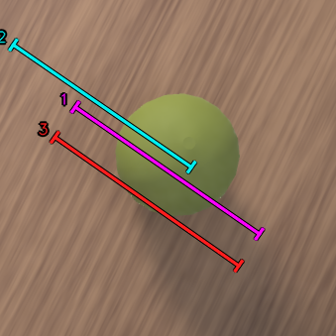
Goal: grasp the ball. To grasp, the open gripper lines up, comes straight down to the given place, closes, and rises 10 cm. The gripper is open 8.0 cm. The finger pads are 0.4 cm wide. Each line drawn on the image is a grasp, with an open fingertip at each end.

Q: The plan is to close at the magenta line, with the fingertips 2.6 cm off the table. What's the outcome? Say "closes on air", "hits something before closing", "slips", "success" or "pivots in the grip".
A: success
